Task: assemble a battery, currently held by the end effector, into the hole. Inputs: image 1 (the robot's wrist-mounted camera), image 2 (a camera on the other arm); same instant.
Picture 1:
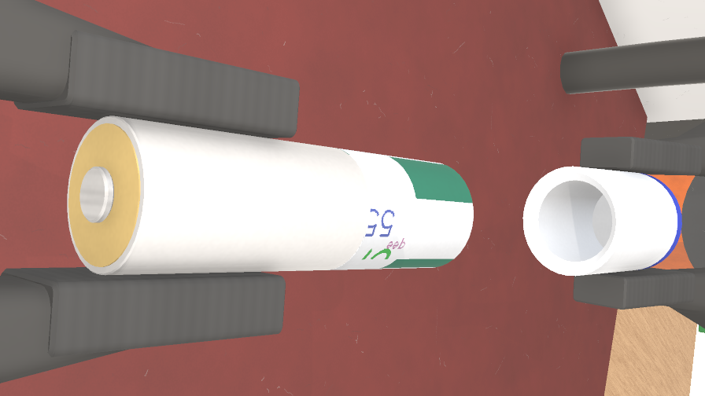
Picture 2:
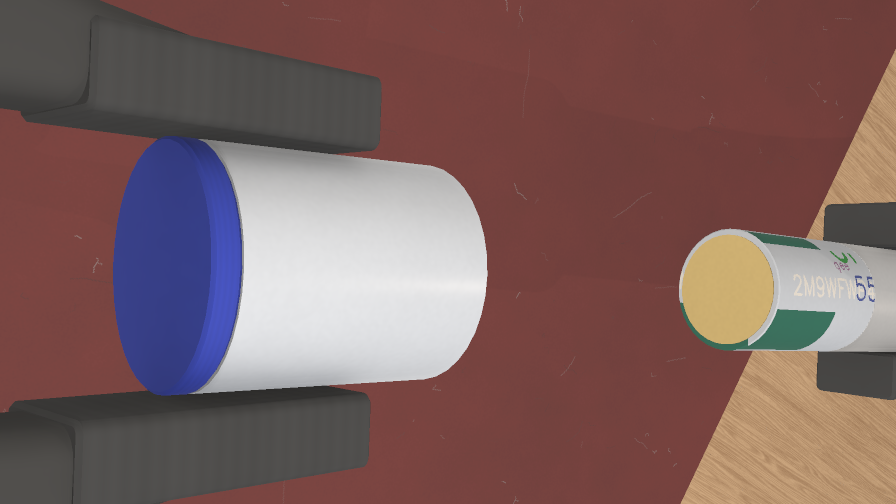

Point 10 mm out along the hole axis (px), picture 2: (473, 273)
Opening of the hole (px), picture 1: (569, 221)
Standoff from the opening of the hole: 62.5 mm
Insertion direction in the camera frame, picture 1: [0.72, 0.02, 0.69]
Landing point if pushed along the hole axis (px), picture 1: (588, 216)

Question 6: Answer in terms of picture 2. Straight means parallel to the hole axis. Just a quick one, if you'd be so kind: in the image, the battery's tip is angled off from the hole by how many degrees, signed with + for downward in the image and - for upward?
-2°

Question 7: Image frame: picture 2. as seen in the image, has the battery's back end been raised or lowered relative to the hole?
it's been lowered.
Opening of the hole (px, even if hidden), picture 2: (417, 271)
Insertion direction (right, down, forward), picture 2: [-0.78, -0.03, -0.63]
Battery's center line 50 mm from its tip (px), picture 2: (879, 300)

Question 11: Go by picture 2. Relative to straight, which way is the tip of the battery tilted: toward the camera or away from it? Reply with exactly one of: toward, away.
away

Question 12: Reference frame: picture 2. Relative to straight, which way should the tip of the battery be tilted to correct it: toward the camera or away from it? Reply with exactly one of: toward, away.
toward
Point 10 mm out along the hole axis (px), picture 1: (549, 221)
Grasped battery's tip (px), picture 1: (430, 214)
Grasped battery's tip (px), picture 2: (725, 289)

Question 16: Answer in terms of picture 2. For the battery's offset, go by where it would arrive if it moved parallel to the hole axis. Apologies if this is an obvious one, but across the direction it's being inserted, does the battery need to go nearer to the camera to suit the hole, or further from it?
further

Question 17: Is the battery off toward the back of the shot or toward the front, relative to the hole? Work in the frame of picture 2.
Toward the front
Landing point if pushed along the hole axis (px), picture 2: (441, 284)

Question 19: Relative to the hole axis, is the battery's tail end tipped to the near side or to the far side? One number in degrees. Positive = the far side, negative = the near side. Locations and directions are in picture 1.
-3

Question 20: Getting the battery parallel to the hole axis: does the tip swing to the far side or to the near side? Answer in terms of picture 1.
Near side
